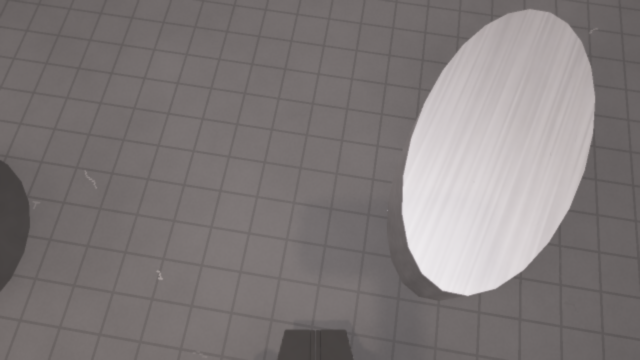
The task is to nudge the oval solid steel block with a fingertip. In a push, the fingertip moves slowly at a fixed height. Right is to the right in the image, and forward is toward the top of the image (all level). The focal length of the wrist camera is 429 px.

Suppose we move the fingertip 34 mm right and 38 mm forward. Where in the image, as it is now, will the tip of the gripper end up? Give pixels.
[416, 235]

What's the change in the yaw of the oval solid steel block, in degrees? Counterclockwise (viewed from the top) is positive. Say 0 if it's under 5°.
0
